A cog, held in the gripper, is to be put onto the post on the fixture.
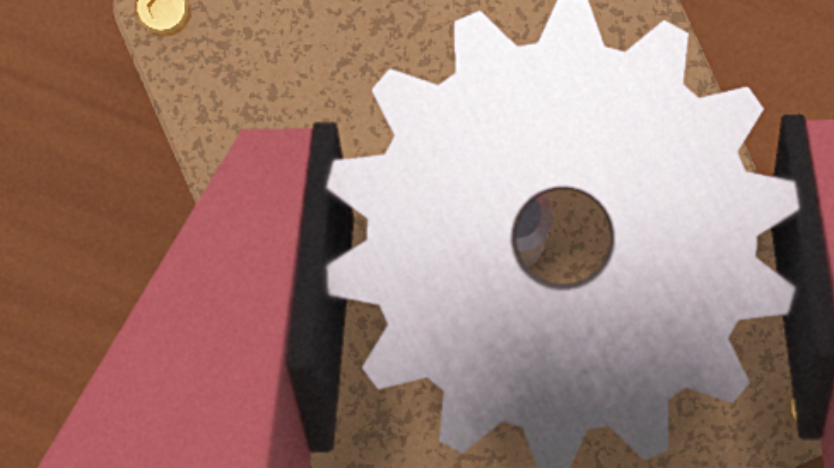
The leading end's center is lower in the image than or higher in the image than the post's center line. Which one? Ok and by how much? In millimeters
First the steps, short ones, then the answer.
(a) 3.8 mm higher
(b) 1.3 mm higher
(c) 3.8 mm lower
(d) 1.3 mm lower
Leading end at x=563, y=236, post at x=517, y=214
Gap along the axis ≈ 13.1 mm
Pushed straight on, it lands at x=556, y=252
Its miss has a component of 37.7 px toward the bottom of the picture
Scale that way ≈ 9.89 px/mm
Offset = 37.7 / 9.89 = 3.8 mm
Final answer: c
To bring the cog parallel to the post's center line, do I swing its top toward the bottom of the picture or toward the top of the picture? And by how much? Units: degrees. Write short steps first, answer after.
Leading end at x=563, y=236
10 mm back along its center line: x=563, y=237
If it were straight, that would be at x=569, y=222
The difference has a component of 15.3 px toward the bottom of the picture
At about 11.6 px/mm, that's 15.3 / 11.6 = 1.3 mm
Its top leans asin(1.3 / 10) = 7° that way, so its leading end points toward the top of the picture
Final answer: 7° up
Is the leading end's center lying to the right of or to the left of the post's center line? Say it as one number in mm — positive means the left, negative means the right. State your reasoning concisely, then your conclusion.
Leading end at x=563, y=236, post at x=517, y=214
Gap along the axis ≈ 13.1 mm
Pushed straight on, it lands at x=556, y=252
Its miss has a component of 39.5 px to the right
Scale that way ≈ 9.97 px/mm
Offset = 39.5 / 9.97 = 4.0 mm
Final answer: -4.0
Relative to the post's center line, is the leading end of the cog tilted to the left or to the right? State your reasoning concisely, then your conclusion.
Leading end at x=563, y=236
10 mm back along its center line: x=563, y=237
If it were straight, that would be at x=569, y=222
The difference has a component of 6.1 px to the left
At about 11.69 px/mm, that's 6.1 / 11.69 = 0.5 mm
Its top leans asin(0.5 / 10) = 3° that way, so its leading end points to the right
Final answer: Right
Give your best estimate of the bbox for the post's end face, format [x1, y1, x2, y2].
[493, 190, 541, 238]
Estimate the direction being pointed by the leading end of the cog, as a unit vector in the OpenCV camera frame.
[-0.05, -0.05, 1.00]
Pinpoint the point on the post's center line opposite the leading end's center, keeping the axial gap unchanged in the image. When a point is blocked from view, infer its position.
x=520, y=194
